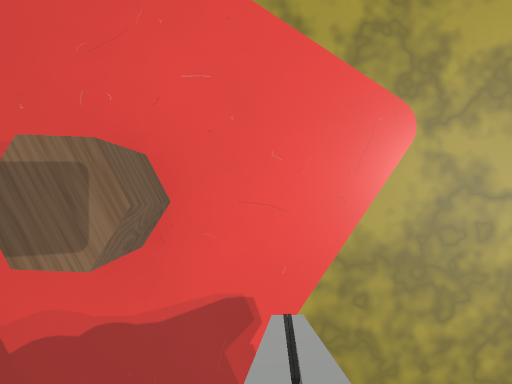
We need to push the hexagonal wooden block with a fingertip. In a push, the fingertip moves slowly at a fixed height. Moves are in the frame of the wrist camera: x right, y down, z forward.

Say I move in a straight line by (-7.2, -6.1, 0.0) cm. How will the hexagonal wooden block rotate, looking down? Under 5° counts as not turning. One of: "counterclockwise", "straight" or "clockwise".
counterclockwise

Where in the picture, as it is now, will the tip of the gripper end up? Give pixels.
(98, 167)

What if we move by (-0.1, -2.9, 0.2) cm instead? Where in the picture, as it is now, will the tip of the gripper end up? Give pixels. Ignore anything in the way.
(283, 248)

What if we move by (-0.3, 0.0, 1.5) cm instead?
(275, 310)

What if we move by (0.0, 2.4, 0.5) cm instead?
(285, 380)

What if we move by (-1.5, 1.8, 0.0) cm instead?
(248, 374)
